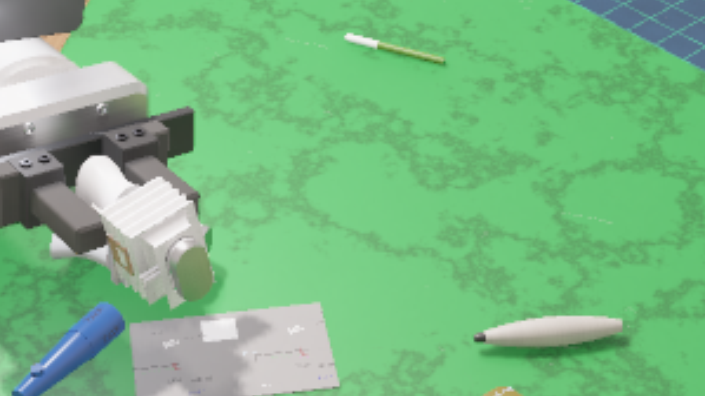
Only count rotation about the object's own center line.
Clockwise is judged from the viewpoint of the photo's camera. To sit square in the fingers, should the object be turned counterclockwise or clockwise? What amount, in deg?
clockwise, 16°
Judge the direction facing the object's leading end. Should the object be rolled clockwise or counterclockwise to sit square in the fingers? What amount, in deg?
clockwise, 16°
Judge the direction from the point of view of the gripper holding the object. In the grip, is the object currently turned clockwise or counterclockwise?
clockwise
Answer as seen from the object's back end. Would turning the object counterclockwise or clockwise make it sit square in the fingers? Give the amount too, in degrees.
counterclockwise, 16°
